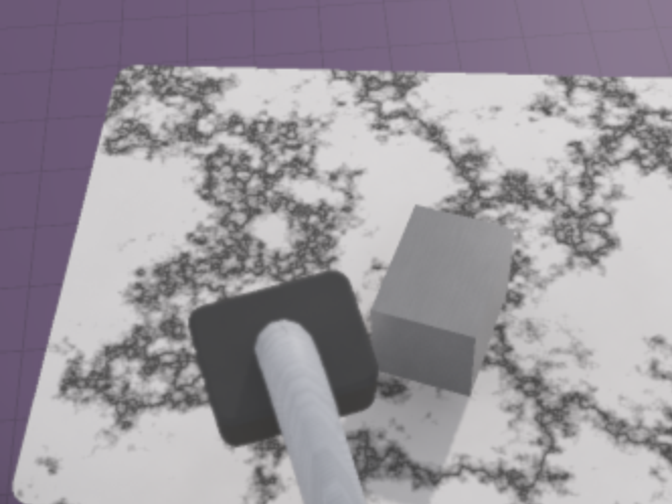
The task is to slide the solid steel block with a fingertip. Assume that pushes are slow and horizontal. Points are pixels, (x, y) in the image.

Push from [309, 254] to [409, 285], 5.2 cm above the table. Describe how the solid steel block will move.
It slides, and turns counterclockwise by about 30° (seen from above).
